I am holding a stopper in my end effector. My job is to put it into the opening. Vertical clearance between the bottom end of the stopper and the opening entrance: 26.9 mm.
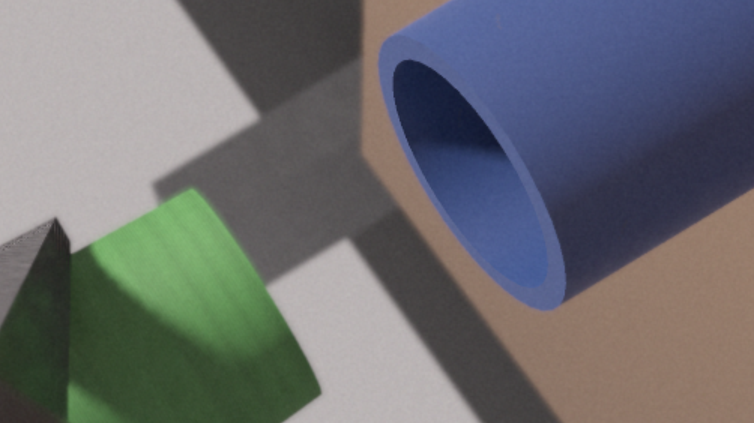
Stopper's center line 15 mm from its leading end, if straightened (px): [139, 361]
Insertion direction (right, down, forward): [0.86, -0.51, 0.03]
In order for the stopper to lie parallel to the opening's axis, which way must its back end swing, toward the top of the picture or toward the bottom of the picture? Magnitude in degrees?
1.2° up
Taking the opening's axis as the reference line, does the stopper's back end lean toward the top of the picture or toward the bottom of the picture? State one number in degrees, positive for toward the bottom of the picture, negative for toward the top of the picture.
+1.2
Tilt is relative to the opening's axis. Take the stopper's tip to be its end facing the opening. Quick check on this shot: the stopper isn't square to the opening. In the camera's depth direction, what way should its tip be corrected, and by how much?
Away from the camera, 2.9°
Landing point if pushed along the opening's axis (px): [462, 167]
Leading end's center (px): [255, 292]
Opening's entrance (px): [466, 175]
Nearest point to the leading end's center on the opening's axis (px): [259, 299]
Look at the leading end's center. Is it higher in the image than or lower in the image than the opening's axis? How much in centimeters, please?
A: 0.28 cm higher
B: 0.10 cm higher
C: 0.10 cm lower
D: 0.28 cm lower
B
